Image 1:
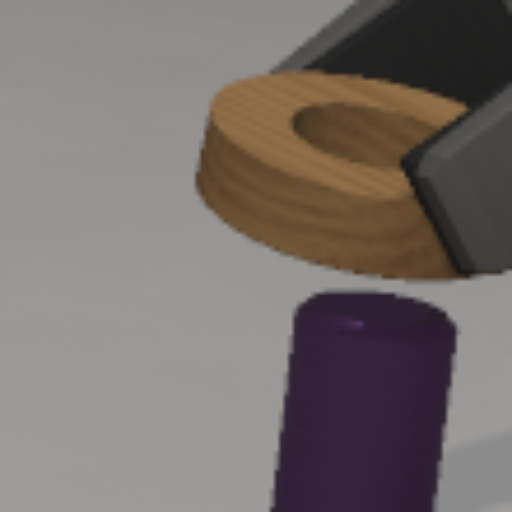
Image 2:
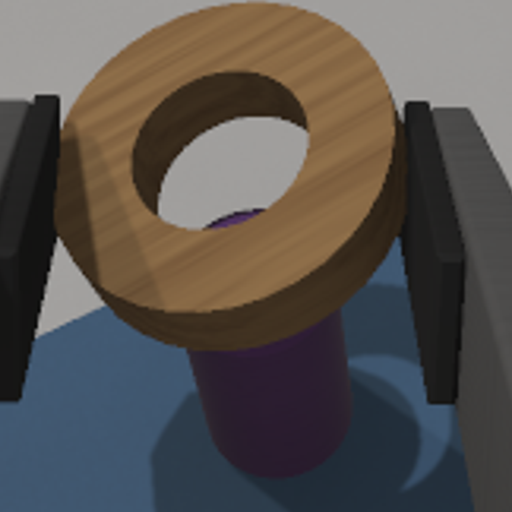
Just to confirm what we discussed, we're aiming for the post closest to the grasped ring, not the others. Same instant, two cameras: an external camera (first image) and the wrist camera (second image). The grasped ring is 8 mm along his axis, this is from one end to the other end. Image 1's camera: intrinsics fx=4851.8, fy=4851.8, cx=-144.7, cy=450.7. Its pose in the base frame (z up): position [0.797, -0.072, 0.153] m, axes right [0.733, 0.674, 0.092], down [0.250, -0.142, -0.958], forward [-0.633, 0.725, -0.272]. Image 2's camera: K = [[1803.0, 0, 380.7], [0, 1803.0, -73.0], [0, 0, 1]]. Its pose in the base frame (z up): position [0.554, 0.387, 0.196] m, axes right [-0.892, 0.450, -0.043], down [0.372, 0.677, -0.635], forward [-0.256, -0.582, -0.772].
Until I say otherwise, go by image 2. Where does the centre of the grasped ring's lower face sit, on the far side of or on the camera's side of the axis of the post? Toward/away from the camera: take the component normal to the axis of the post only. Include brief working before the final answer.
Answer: Image 2: lower end at (243, 192), post at (252, 274)
Image 1: lower end at (358, 212), post at (377, 307)
Let g be the gap along the axis, d the offset away from image 2's camera, and s the offset to the right in image 2
s ≈ 0.7 mm
In image 2 it looks 7.5 mm out along the axis: 0.49 g + 0.87 d = 7.5
In image 1 it looks 8.8 mm out along the axis: 0.97 g - 0.15 d + 0.18 s = 8.8
Solving: g = 9.5 mm, d = 3.3 mm
Final answer: far side

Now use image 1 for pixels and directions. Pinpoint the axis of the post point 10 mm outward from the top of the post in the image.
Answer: (390, 207)

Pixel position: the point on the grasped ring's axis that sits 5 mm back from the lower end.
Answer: (369, 164)

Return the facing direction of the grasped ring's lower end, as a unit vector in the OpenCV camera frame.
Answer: [-0.16, 0.89, 0.42]

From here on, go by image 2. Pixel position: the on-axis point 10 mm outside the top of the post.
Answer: (241, 221)

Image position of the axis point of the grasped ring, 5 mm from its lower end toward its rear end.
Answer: (228, 164)

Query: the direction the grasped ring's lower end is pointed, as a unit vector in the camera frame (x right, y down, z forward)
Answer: [0.22, 0.61, 0.76]

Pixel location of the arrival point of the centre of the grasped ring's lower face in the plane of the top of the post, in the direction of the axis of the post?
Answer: (253, 243)

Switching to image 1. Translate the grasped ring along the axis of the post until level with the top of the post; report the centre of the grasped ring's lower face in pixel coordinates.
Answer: (346, 308)

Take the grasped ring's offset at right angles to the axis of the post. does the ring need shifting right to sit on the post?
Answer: yes

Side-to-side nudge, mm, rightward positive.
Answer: 3.0 mm
